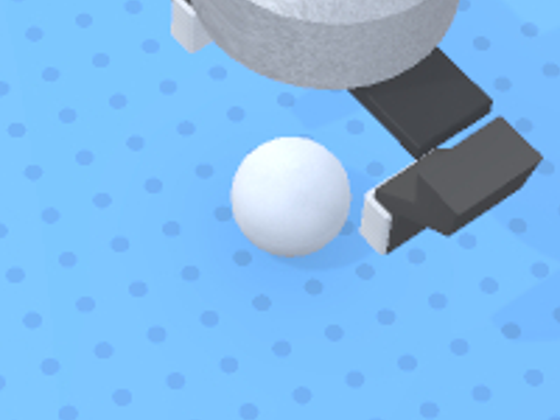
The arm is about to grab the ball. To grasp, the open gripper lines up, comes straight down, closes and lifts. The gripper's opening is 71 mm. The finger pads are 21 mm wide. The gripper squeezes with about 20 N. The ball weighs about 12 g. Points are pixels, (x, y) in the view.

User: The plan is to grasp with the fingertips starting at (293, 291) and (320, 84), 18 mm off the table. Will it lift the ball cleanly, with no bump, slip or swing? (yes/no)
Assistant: yes
